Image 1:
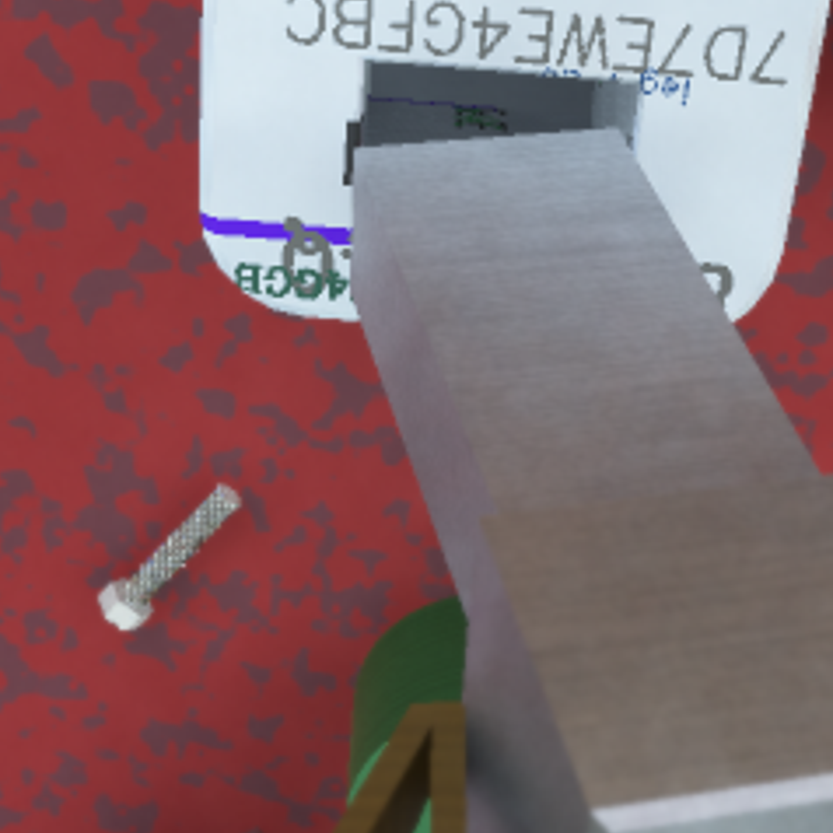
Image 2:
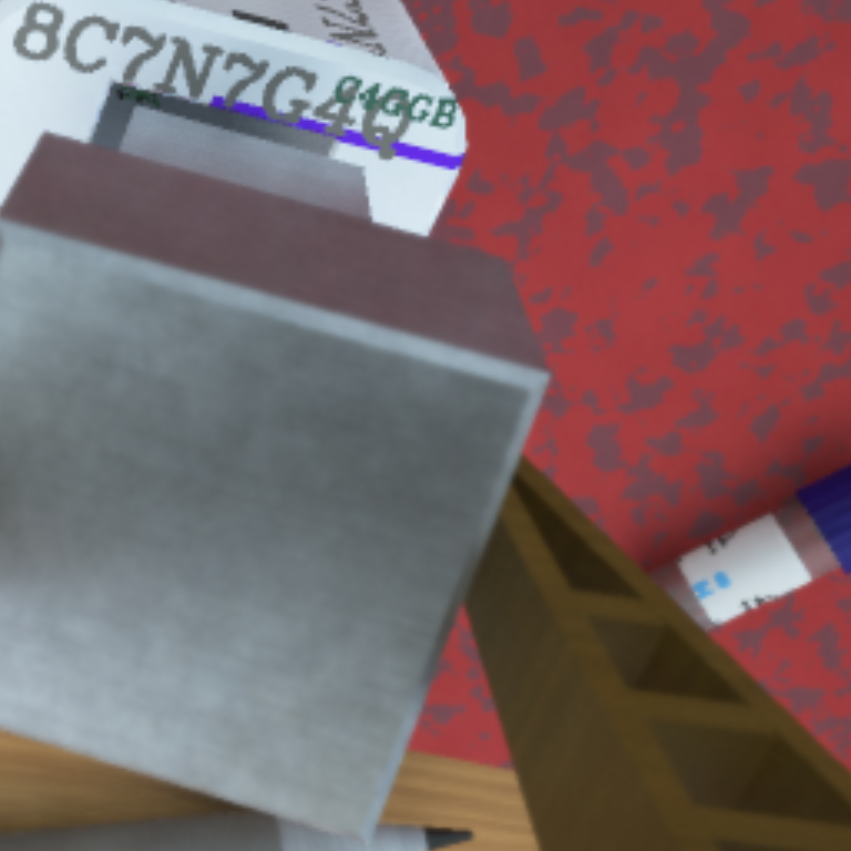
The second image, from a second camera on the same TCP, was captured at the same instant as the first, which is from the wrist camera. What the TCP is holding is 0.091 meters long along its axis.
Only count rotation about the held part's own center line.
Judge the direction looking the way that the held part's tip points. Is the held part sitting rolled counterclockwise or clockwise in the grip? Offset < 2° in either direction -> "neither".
Clockwise
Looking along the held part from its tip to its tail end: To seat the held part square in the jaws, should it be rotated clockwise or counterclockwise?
Clockwise
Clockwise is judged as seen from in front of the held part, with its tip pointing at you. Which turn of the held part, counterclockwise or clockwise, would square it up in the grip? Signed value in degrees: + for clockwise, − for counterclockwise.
3
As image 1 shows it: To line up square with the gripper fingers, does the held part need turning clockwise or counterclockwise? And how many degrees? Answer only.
Counterclockwise, 3°
